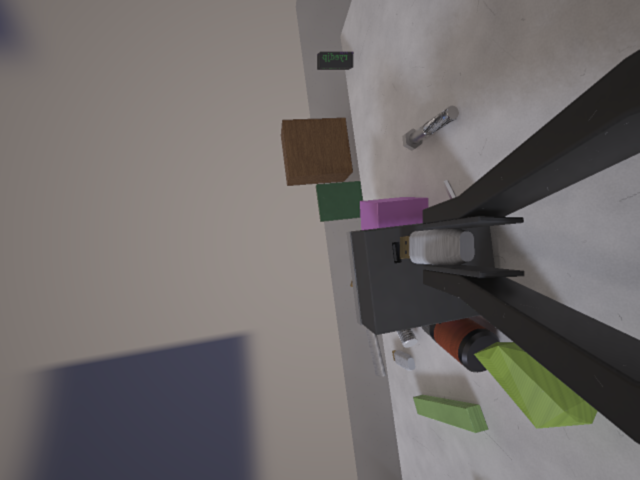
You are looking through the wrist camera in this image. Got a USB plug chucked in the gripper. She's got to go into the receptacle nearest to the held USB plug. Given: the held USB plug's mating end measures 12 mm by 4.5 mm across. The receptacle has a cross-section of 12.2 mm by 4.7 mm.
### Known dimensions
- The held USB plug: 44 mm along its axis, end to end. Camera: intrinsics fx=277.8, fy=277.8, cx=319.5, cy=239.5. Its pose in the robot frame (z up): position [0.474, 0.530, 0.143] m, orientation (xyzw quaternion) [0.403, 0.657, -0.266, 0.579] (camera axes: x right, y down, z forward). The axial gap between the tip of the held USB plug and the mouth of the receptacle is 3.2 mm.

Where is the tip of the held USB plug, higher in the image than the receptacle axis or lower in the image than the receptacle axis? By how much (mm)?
2.9 mm higher
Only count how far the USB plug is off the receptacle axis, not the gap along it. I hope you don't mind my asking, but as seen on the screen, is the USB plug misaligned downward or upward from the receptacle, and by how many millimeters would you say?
Upward, 2.9 mm
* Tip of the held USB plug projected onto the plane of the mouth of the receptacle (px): (400, 247)
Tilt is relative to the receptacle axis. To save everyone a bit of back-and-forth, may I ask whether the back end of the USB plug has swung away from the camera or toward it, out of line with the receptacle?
Away
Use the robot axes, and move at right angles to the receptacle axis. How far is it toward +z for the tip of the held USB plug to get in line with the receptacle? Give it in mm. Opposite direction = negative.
2.7
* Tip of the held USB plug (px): (403, 247)
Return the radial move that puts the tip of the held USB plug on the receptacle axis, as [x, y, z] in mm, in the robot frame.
[2.1, 1.4, 2.7]
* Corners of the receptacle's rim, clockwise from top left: (391, 242), (399, 241), (401, 262), (394, 263)
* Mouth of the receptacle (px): (396, 252)
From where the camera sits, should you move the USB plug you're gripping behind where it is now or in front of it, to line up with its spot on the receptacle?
In front
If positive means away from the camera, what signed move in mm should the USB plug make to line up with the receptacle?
-2.2 mm
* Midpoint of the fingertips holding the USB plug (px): (440, 246)
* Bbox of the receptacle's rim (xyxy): [391, 241, 401, 263]
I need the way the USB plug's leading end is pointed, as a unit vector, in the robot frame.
[0.55, -0.82, 0.14]
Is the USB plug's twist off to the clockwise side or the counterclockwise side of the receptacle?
clockwise
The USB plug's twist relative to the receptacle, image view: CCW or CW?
CW
